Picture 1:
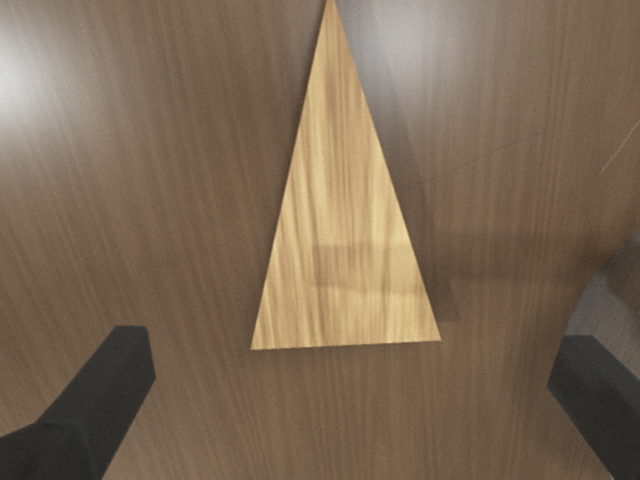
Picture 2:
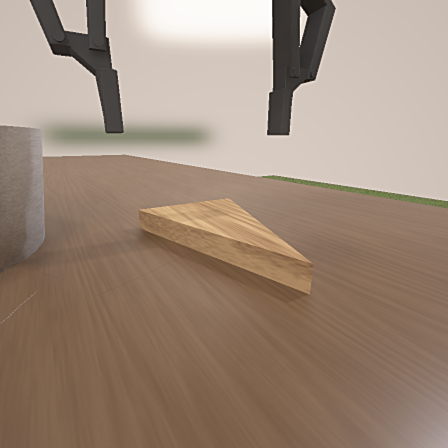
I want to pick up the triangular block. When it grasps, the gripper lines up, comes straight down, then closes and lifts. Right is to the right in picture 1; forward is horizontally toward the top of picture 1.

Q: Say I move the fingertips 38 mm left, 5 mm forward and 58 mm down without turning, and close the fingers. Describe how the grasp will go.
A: A finger hits the triangular block on the way in.

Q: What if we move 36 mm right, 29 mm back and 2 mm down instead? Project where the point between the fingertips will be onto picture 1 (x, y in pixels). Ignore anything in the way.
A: (479, 438)

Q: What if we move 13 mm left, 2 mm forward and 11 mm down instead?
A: (303, 325)

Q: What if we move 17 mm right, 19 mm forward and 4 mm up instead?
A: (438, 298)

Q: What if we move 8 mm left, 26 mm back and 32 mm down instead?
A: (319, 355)

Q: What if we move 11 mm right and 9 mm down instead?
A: (394, 334)

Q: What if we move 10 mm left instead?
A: (312, 357)

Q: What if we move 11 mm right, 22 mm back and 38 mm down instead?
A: (374, 336)
